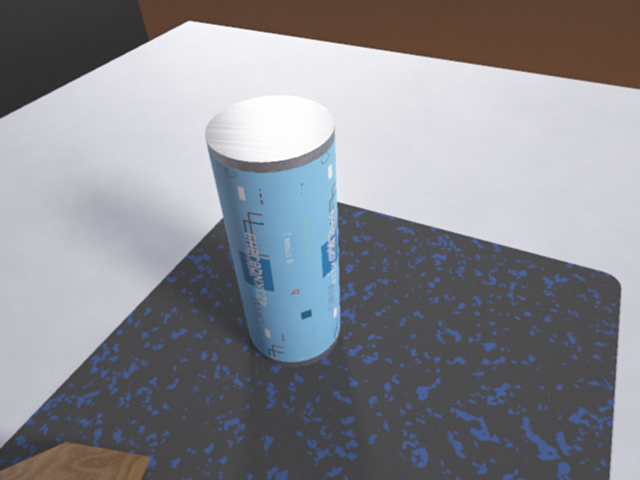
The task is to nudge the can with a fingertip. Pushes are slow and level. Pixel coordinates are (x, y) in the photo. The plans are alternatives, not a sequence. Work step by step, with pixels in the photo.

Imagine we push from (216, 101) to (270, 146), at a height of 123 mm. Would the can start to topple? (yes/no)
Center of mass: (284, 245)
The push is 123 mm up, and the edge of the base is 26 mm past the center of mass.
Tipping takes table friction over about 0.2, and most tables have more.
Answer: yes

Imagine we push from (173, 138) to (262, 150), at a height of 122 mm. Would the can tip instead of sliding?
Center of mass: (284, 245)
The push is 122 mm up, and the edge of the base is 26 mm past the center of mass.
Tipping takes table friction over about 0.2, and most tables have more.
Answer: Yes.
